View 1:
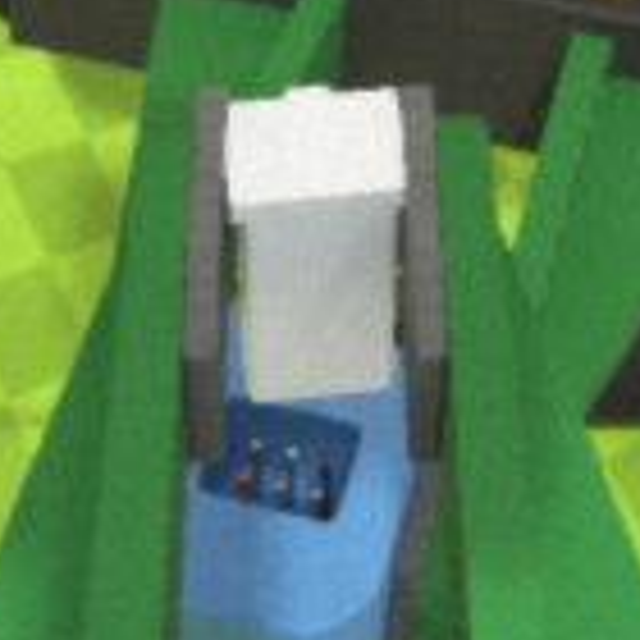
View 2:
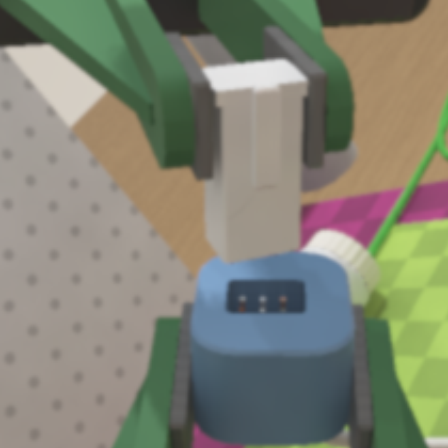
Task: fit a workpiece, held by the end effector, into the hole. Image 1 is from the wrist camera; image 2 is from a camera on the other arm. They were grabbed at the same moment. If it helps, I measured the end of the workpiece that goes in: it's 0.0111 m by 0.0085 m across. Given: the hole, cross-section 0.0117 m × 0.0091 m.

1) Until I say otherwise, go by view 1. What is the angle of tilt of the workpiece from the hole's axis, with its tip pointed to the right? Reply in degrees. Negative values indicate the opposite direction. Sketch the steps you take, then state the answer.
Tip at [315, 350]
20 mm back along its center line: [314, 185]
If it were straight, that would be at [314, 185]
The difference has a component of 0.0 px to the right
At about 14.04 px/mm, that's 0.0 / 14.04 = 0.0 mm
Its rear end leans asin(0.0 / 20) = 0° that way
Answer: 0
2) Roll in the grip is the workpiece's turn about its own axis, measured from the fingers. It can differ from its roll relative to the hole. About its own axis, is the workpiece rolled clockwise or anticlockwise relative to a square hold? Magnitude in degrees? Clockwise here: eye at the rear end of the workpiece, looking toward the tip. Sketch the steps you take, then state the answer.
Across its tip, its midline runs from [244, 358] to [385, 343]
Square in the fingers, that would run from [244, 351] to [385, 350]
So it's rolled about 7° anticlockwise
Answer: anticlockwise, 7 degrees
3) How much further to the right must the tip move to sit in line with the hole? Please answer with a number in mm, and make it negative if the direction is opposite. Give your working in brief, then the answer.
Tip at [315, 350], hole at [280, 457]
Gap along the axis ≈ 10.6 mm
Pushed straight in, it lands at [315, 427]
Its miss has a component of 35.0 px to the right
Scale that way ≈ 12.34 px/mm
Offset = 35.0 / 12.34 = 2.8 mm
Answer: -2.8
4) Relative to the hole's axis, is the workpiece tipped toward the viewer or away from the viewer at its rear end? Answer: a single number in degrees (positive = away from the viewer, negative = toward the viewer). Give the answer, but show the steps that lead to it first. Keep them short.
If it were straight, the workpiece would be seen about 34° from end-on
It's seen about 34° from end-on
Its rear end leans 34 - 34 = 0°
Answer: 0
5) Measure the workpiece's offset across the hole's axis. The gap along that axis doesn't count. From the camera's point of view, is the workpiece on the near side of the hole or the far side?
The far side.
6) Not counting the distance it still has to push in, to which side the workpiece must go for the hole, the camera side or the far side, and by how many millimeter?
To the camera side, 2.6 mm.
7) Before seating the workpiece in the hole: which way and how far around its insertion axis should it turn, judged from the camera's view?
clockwise 23°
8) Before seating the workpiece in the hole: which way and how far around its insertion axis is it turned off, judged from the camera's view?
counterclockwise 23°
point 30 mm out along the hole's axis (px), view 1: [275, 221]
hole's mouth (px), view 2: [266, 296]
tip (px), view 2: [252, 243]
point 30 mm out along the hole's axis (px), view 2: [267, 102]
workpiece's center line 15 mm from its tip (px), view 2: [252, 143]
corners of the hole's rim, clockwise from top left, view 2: [227, 279], [305, 280], [306, 313], [224, 313]
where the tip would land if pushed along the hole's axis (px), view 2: [252, 308]
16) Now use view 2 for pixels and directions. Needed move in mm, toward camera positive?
-3.3 mm
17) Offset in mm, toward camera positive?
3.3 mm
